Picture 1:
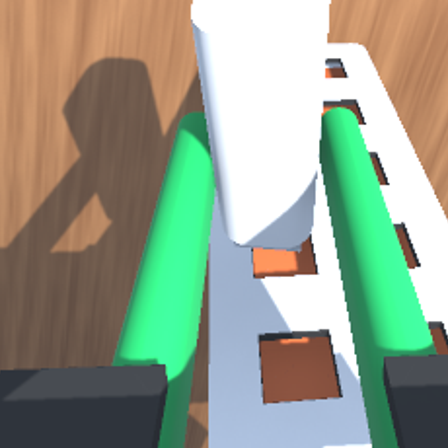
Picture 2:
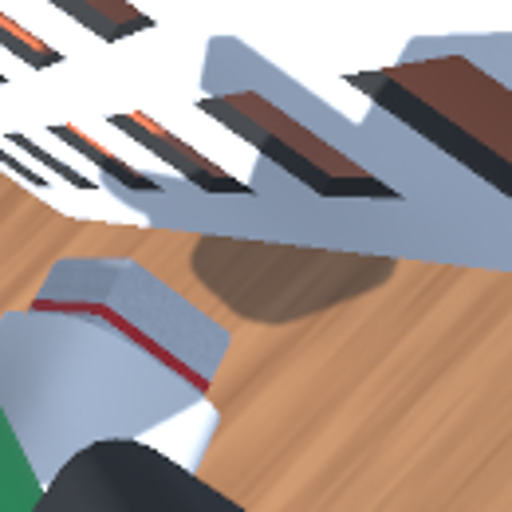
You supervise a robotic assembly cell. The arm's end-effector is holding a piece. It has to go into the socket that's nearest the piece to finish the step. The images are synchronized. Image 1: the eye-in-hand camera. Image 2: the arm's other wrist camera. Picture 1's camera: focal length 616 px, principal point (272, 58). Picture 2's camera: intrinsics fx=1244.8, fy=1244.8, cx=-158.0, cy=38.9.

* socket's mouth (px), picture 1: (283, 252)
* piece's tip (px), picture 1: (271, 222)
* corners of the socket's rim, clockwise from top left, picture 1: (251, 232), (309, 228), (317, 273), (254, 277)
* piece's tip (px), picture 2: (142, 293)
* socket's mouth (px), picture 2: (175, 153)
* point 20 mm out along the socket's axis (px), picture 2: (87, 286)
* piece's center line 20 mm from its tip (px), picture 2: (64, 445)
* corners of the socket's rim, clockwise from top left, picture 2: (103, 118), (142, 111), (255, 192), (205, 191)
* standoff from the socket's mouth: 17.5 mm
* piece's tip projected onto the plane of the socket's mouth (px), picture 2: (222, 171)
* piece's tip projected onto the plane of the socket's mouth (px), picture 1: (271, 273)
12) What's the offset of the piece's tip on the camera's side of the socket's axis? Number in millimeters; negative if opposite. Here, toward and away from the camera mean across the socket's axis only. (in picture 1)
7.4
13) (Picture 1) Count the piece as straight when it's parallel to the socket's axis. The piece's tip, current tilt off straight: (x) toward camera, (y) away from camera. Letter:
y
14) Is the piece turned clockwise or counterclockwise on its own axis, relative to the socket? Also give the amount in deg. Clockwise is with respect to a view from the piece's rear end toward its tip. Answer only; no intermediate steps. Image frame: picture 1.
clockwise, 11 deg
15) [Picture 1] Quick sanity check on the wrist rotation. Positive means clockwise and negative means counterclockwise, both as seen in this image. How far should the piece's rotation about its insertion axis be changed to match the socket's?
-11°
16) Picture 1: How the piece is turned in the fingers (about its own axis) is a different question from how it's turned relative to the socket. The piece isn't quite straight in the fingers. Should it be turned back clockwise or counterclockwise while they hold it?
It should be turned back counterclockwise, 7 degrees.
